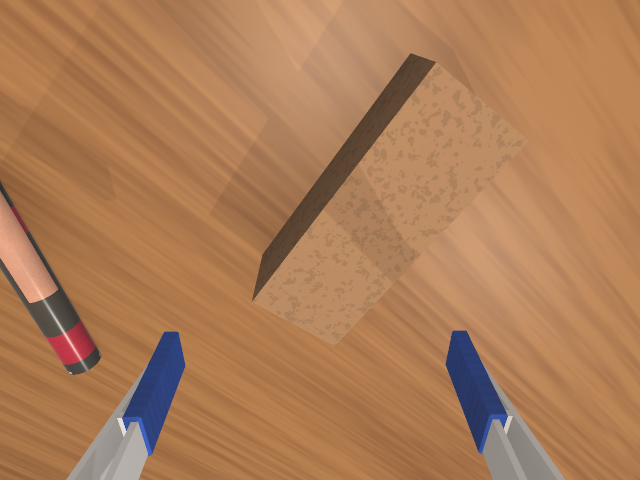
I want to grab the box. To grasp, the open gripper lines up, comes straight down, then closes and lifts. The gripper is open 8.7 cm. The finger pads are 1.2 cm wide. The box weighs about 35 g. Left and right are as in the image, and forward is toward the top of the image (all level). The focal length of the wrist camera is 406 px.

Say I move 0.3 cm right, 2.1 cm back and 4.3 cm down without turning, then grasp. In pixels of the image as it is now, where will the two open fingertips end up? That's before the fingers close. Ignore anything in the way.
[225, 314] and [420, 313]

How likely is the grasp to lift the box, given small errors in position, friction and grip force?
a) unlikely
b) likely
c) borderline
a

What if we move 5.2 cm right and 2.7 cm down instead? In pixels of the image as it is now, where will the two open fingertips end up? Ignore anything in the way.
[337, 298] and [562, 297]

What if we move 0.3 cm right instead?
[191, 348] and [456, 347]

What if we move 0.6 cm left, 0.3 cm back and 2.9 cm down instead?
[188, 301] and [410, 300]

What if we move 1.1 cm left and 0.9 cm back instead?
[154, 367] and [412, 366]
